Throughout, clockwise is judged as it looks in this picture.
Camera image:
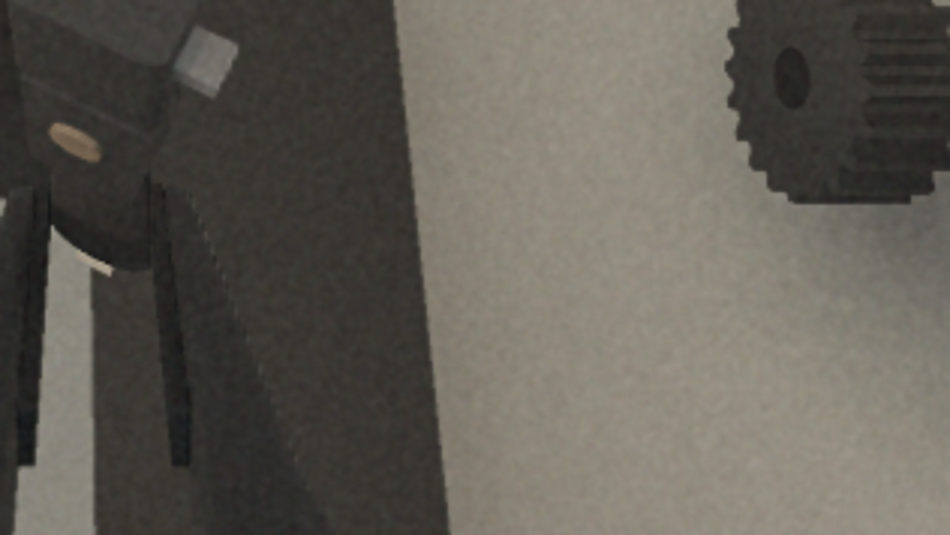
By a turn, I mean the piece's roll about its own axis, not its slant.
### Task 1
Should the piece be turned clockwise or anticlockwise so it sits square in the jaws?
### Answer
Anticlockwise
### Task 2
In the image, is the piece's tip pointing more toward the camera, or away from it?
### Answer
Away
